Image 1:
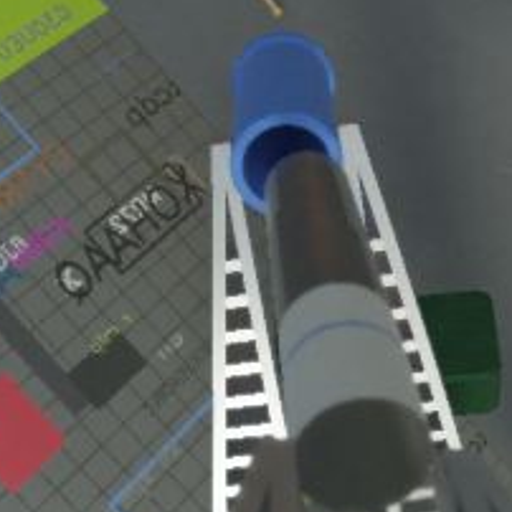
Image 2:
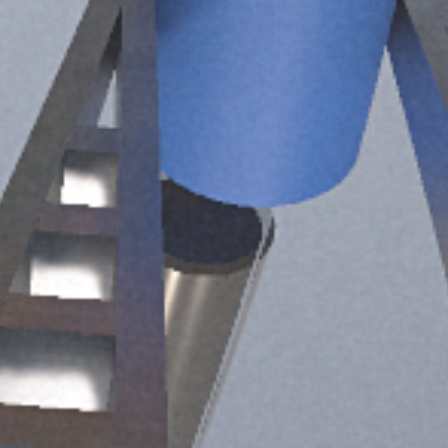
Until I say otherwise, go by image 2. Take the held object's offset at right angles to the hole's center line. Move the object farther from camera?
Yes

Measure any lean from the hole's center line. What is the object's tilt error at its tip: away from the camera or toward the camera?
The tip is off by 2° toward the camera.

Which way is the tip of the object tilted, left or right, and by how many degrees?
Right, 3 degrees

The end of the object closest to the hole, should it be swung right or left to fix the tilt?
It should be swung left.

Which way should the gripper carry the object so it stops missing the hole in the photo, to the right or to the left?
It should carry it to the right.

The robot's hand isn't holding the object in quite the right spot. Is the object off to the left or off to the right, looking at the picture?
It's off to the left.

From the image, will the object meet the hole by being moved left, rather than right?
No
